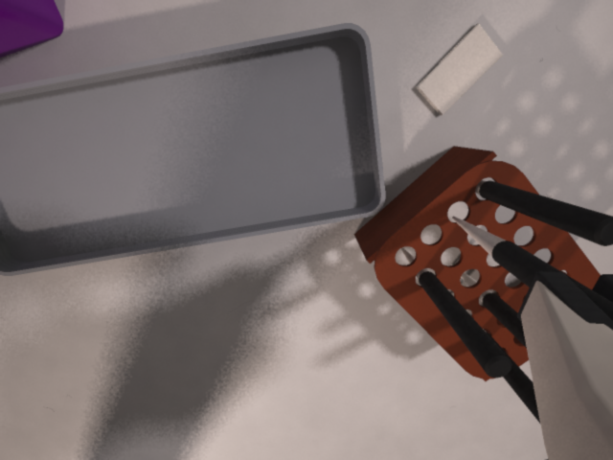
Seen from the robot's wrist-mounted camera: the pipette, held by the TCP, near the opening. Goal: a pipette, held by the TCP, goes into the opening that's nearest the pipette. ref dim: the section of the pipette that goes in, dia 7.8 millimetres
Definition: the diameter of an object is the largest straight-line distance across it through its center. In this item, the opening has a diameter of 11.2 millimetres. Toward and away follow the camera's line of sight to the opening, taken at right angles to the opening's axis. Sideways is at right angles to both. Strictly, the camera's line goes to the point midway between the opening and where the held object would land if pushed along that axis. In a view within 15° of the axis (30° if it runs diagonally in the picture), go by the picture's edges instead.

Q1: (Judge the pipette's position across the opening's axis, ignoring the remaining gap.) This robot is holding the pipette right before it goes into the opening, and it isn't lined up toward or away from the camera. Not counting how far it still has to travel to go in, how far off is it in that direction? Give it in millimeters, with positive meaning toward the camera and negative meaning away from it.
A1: +1.0 mm
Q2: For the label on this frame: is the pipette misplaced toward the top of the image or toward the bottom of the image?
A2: Bottom
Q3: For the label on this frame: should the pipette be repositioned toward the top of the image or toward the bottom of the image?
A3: Top
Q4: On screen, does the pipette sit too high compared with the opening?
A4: No
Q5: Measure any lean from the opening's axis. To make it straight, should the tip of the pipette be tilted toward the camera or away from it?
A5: The tip should be tilted 2° toward the camera.
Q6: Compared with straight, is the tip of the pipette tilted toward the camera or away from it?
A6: The tip is tilted 2° away from the camera.
